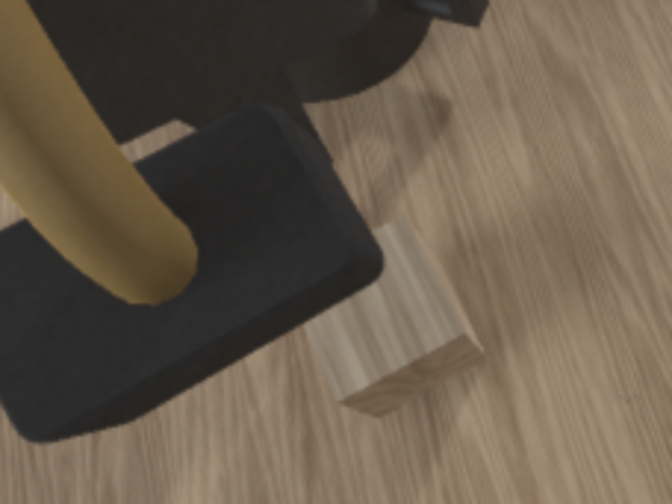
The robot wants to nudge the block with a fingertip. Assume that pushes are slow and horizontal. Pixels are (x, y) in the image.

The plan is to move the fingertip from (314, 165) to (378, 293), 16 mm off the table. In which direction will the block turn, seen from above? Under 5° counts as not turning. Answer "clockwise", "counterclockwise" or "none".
none
